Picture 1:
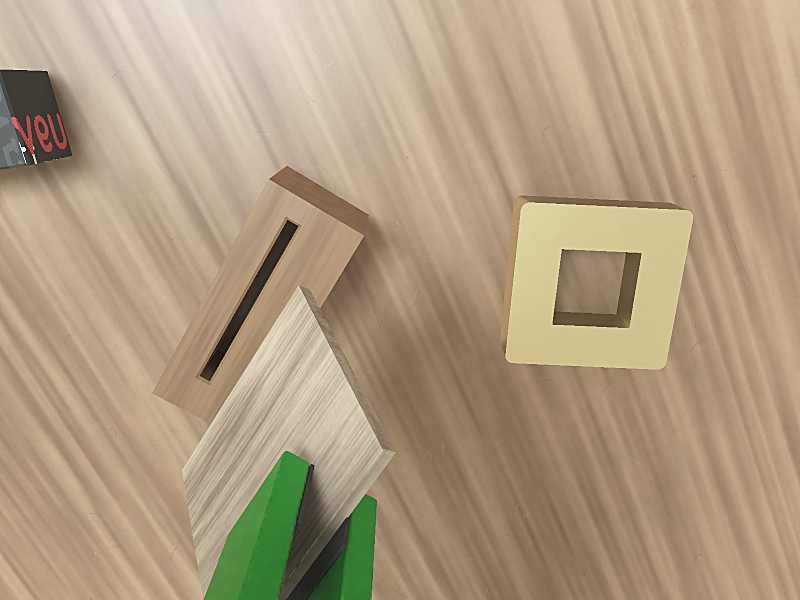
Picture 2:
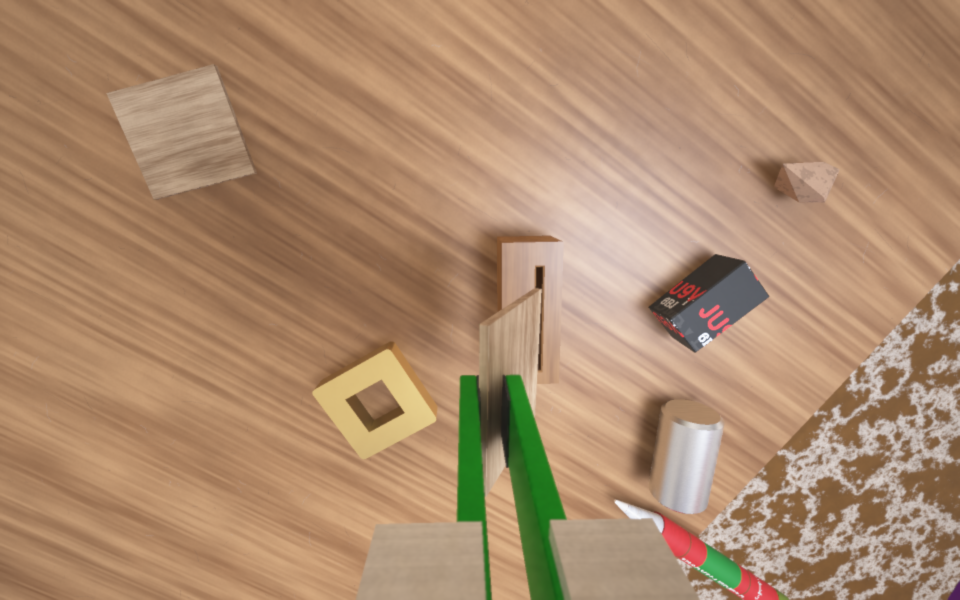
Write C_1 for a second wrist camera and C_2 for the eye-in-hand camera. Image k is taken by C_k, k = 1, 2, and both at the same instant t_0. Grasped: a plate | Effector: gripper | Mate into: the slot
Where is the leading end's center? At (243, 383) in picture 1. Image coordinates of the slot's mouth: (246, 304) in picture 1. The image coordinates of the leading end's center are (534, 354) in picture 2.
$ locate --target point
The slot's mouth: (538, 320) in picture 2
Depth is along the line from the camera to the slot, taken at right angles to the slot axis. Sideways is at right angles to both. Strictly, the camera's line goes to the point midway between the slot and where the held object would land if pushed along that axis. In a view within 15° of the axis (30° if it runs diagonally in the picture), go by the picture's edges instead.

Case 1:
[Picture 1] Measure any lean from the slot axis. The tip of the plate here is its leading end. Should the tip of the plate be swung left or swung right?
It should be swung right.

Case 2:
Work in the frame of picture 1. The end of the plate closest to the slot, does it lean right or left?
It leans left.

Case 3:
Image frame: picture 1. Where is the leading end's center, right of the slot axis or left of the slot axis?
right

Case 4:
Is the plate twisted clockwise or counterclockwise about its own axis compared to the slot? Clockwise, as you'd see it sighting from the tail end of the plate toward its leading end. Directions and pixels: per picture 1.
clockwise

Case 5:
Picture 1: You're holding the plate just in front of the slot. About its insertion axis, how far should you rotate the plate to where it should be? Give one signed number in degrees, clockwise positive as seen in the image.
-2°
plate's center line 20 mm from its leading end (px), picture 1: (264, 451)
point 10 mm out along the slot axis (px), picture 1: (237, 317)
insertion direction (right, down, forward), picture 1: [0.00, -0.31, 0.95]
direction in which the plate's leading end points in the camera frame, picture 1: [-0.37, -0.51, 0.78]
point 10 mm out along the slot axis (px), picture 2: (543, 328)
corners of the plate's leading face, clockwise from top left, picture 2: (534, 288), (541, 288), (535, 416), (528, 415)
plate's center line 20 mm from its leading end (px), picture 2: (516, 376)
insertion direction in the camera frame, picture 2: [-0.04, -0.25, 0.97]
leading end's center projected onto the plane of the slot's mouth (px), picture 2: (520, 322)
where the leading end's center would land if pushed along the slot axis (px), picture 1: (276, 319)

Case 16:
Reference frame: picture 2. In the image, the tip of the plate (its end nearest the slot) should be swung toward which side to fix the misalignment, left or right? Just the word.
left
